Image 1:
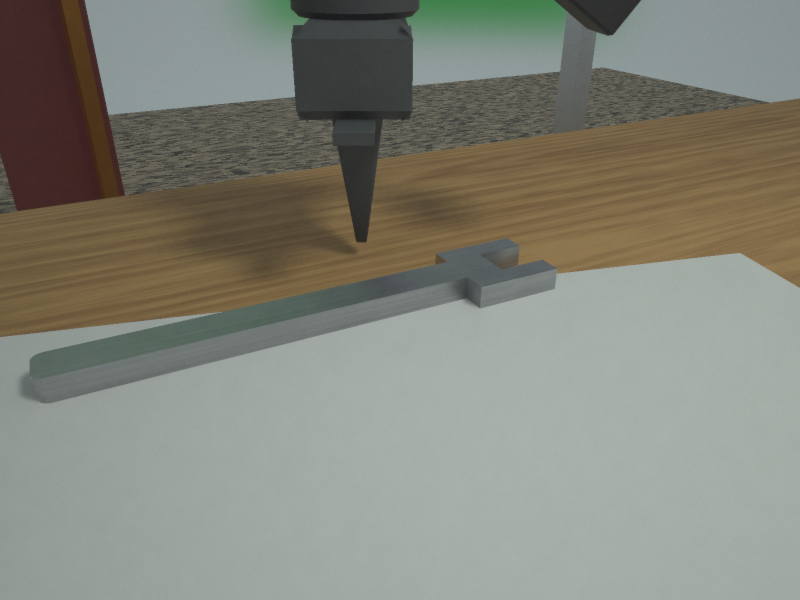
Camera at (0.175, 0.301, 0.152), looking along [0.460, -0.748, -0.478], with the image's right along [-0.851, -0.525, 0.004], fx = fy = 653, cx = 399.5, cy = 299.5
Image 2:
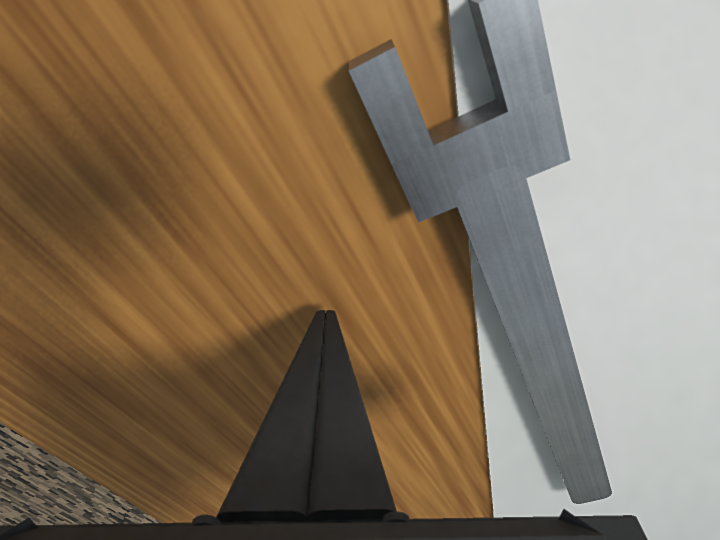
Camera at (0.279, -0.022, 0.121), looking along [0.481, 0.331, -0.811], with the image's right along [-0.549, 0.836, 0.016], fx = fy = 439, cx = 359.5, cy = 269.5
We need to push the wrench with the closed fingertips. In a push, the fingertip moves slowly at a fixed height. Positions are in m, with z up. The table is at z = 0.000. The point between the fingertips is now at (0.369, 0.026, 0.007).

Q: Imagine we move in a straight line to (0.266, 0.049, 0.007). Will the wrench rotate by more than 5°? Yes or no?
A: Yes
